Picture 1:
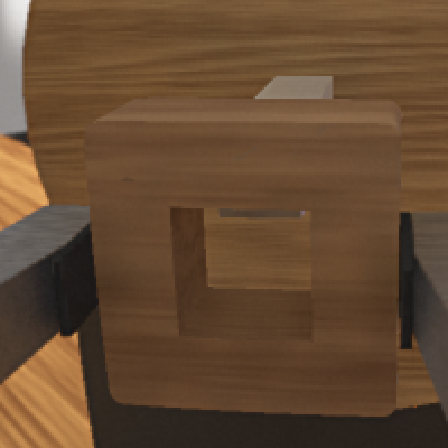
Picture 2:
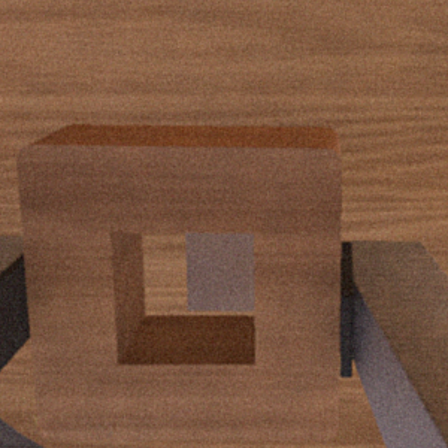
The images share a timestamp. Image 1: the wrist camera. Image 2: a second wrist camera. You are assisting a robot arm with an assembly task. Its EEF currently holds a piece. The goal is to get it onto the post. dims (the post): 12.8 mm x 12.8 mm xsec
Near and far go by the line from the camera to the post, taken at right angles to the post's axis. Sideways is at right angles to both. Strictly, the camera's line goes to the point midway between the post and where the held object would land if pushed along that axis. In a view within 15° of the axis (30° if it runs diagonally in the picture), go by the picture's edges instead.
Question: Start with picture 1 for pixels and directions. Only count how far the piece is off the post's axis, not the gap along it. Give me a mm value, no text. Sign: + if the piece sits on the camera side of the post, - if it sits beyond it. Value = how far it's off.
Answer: -4
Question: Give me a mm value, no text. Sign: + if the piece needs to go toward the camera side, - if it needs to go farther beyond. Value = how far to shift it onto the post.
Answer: 4
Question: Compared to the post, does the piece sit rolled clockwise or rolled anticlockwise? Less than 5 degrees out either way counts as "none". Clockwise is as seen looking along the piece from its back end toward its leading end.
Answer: none
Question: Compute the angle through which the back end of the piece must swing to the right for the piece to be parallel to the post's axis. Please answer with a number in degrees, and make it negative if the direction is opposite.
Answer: +1
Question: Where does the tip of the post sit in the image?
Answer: (258, 177)
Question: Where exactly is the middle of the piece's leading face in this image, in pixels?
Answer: (263, 232)
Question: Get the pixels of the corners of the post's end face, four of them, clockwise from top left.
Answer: (215, 135), (300, 136), (301, 218), (219, 217)
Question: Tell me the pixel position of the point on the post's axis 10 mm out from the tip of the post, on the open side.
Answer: (247, 195)
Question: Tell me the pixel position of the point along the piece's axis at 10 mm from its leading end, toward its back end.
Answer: (251, 256)
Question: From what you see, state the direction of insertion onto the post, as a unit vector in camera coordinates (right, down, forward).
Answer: [-0.01, -0.25, 0.97]
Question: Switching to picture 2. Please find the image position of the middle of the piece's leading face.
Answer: (203, 258)
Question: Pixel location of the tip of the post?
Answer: (227, 272)
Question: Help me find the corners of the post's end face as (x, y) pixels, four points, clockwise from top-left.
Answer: (185, 232), (268, 233), (268, 311), (187, 310)
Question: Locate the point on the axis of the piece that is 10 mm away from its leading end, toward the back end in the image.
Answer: (193, 281)
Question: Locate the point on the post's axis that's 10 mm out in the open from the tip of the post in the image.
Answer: (219, 295)
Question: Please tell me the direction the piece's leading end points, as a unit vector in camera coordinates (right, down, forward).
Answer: [-0.02, -0.24, 0.97]
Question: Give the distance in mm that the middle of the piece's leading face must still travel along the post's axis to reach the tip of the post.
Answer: 10 mm
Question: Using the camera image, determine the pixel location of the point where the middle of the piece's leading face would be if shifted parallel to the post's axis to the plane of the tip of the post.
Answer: (213, 238)
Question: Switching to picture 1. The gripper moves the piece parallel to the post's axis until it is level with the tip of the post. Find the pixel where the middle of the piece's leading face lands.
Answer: (273, 212)
